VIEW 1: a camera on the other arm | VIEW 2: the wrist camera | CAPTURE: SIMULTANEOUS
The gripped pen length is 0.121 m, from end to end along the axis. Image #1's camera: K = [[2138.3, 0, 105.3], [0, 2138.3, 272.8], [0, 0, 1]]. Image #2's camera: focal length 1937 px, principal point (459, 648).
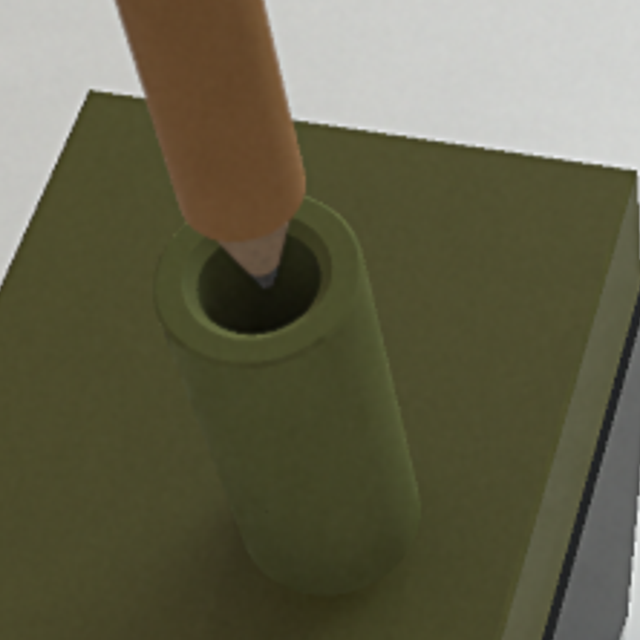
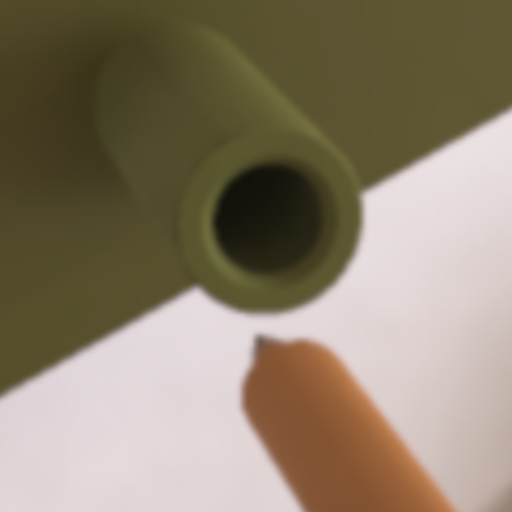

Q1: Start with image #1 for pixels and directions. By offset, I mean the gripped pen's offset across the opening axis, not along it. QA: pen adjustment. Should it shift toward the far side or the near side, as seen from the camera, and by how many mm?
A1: Far side, 8.3 mm
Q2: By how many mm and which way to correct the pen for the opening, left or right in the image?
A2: 0.7 mm left
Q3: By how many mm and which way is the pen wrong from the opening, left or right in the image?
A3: 0.7 mm right
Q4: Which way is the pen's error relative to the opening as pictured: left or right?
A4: Right
